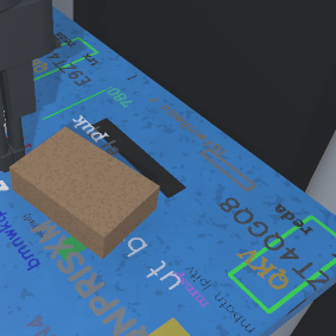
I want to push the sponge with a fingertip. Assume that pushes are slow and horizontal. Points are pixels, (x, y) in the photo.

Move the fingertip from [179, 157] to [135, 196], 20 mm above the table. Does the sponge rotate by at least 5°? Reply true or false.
true
